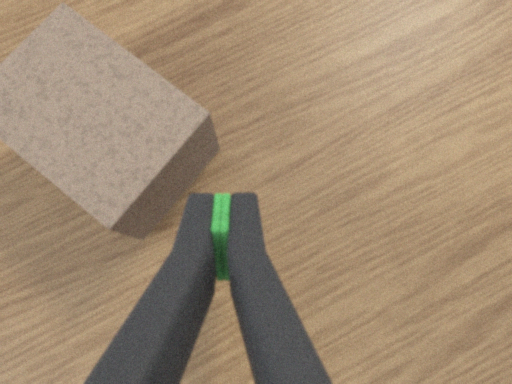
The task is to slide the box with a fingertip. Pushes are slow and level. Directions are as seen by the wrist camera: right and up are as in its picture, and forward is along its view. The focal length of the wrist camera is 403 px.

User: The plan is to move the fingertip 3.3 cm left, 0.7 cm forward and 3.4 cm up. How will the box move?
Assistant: It slides, and turns counterclockwise by about 10° (seen from above).
